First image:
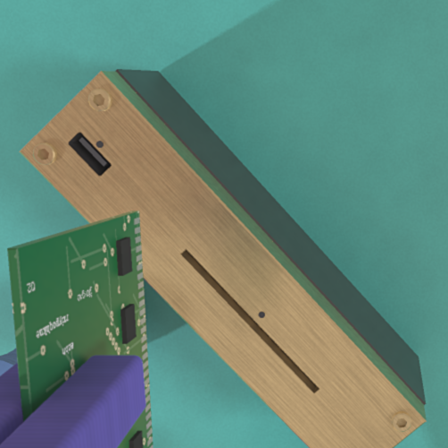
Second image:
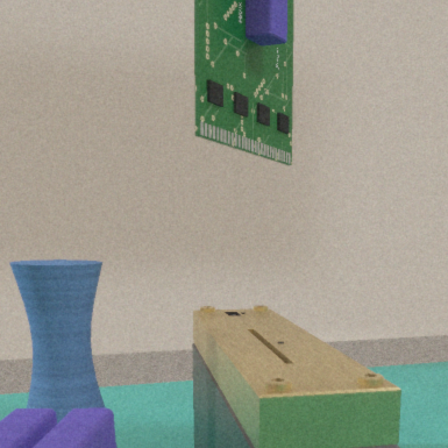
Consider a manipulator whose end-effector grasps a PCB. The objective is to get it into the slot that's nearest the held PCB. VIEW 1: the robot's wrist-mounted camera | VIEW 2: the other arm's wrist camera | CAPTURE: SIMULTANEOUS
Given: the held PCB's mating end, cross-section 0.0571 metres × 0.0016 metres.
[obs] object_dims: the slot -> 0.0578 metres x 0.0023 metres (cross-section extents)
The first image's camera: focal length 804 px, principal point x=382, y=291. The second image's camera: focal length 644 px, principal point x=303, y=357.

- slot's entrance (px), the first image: x=251, y=323
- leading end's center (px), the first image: x=143, y=338
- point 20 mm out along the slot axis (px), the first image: x=240, y=344
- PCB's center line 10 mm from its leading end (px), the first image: x=128, y=350
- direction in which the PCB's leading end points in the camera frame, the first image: [0.02, -0.20, 0.98]
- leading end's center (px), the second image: x=249, y=152
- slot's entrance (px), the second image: x=267, y=343
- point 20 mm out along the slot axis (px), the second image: x=268, y=278
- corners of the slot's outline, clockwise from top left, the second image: x=247, y=328, x=253, y=328, x=294, y=363, x=286, y=363
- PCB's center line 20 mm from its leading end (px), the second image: x=249, y=87
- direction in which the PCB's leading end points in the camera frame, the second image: [-0.02, 0.99, 0.14]
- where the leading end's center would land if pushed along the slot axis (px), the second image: x=249, y=332
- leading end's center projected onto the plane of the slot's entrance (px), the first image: x=198, y=277
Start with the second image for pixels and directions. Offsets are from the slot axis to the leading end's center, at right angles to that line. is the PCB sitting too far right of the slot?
no
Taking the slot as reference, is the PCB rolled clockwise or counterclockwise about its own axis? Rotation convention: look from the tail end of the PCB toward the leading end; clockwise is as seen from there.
clockwise
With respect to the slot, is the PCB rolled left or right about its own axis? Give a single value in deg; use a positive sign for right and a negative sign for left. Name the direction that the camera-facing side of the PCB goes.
-41
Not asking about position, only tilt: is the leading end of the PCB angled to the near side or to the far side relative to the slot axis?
near side
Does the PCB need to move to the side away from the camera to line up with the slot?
No
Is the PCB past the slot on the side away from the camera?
Yes
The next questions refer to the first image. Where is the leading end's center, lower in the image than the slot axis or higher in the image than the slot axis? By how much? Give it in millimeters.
14.2 mm higher
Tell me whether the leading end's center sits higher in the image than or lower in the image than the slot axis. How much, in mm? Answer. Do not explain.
14.2 mm higher
